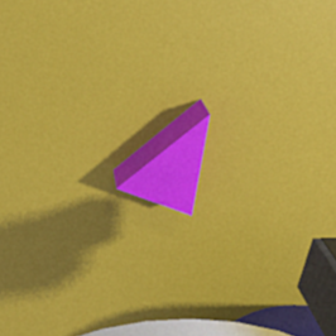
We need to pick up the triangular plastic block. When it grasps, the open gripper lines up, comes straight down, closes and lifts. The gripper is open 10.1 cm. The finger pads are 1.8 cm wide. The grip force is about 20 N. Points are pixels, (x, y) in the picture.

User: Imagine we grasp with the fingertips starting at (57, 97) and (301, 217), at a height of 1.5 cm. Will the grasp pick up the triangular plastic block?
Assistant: No
